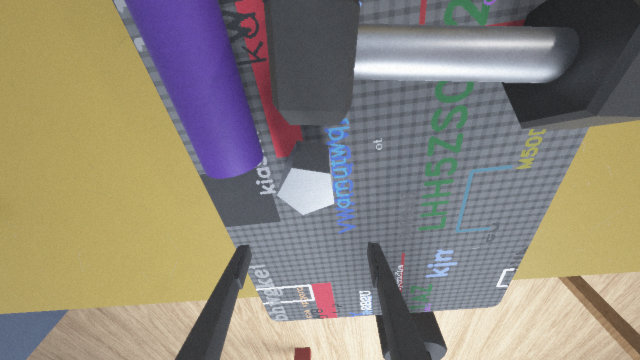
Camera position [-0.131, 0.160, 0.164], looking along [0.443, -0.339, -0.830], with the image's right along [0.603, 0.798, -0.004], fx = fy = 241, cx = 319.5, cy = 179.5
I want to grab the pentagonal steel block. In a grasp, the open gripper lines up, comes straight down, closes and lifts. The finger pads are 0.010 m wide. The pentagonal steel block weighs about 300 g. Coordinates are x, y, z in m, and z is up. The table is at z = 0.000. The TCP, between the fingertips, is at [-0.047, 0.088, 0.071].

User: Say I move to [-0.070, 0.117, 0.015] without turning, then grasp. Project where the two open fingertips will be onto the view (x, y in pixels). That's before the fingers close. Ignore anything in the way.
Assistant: [275, 151] and [373, 148]

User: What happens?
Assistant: A finger catches its edge, and pushes it aside.
